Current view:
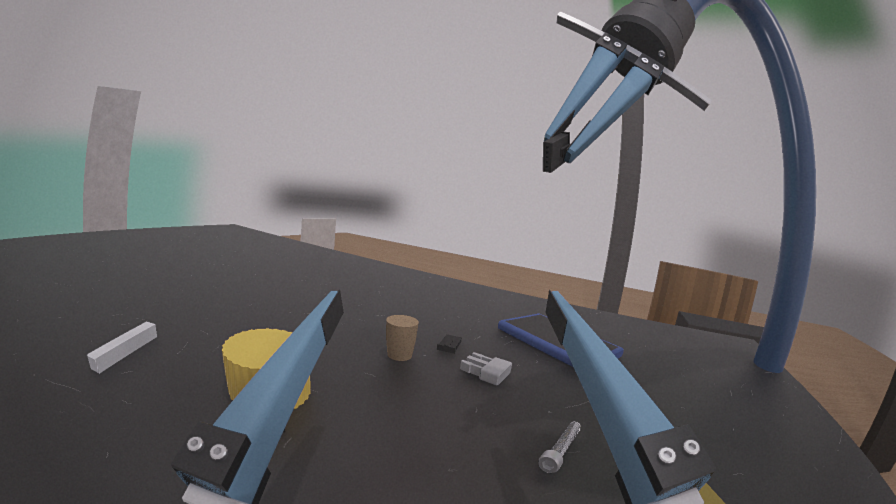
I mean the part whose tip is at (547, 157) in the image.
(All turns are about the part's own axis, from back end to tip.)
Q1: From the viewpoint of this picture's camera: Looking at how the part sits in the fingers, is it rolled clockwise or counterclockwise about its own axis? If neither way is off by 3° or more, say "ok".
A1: counterclockwise
